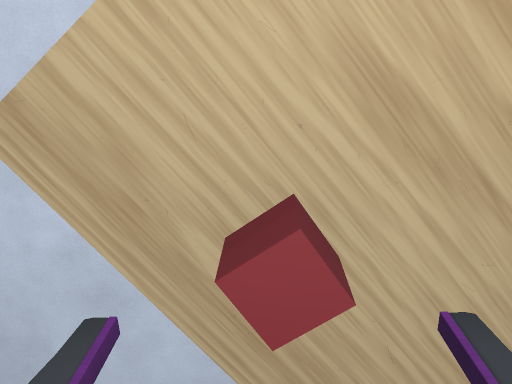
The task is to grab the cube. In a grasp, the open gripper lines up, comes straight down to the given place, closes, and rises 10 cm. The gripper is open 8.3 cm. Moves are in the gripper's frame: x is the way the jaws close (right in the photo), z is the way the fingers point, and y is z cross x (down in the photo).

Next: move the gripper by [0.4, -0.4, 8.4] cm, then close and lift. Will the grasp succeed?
No
